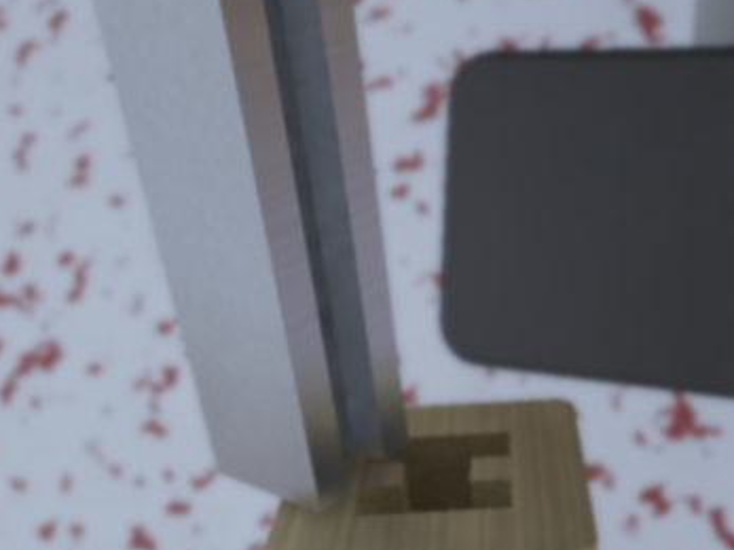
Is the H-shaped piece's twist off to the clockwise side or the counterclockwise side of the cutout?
clockwise
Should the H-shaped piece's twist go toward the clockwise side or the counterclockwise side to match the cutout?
counterclockwise
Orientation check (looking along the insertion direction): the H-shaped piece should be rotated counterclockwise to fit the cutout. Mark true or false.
True
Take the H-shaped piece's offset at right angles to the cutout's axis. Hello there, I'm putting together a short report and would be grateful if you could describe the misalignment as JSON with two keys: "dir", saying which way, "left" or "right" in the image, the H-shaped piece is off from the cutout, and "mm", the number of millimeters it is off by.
{"dir": "left", "mm": 8}
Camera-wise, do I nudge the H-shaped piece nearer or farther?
nearer
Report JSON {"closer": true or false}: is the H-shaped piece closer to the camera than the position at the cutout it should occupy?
{"closer": false}
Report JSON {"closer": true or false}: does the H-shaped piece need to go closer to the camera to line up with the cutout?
{"closer": true}
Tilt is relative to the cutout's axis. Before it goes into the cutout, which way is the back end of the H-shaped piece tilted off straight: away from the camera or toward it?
The back end is tilted 4° toward the camera.
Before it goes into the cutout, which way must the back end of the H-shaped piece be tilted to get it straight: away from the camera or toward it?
The back end must be tilted 4° away from the camera.
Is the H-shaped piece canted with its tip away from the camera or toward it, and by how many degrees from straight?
Tip away from the camera, 4°
